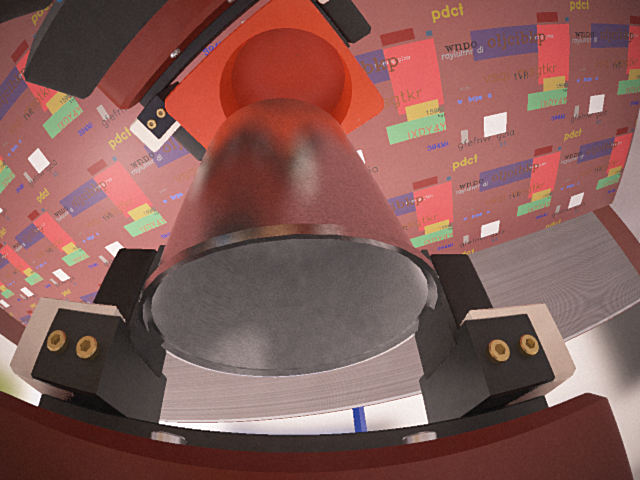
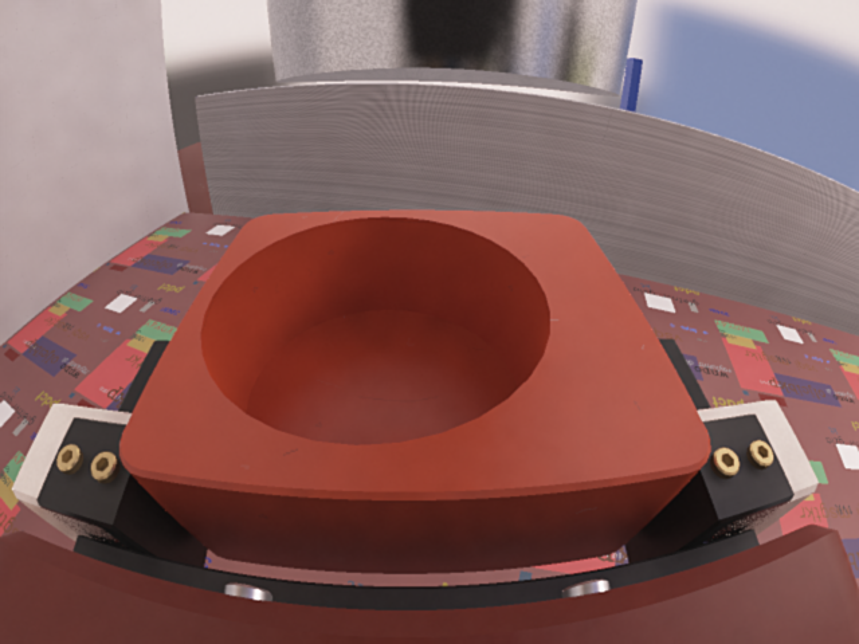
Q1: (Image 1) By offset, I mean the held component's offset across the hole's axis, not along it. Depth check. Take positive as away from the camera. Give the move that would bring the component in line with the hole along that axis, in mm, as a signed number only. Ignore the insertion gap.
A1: -18

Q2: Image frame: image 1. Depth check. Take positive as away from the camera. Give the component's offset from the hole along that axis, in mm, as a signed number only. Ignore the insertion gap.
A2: +18

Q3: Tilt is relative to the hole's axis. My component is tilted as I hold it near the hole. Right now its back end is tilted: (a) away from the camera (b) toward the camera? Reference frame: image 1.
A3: a

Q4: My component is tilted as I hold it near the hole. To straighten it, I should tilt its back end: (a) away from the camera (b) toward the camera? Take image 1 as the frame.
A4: b

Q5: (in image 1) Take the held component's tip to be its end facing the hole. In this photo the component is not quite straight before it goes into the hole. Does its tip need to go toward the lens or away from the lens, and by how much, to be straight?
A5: Away from the lens, 6°

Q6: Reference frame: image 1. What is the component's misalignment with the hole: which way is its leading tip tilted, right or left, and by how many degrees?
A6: Left, 6 degrees

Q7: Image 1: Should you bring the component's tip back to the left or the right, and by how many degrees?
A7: The right, 6°

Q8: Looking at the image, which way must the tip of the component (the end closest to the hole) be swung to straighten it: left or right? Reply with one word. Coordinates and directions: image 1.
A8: right
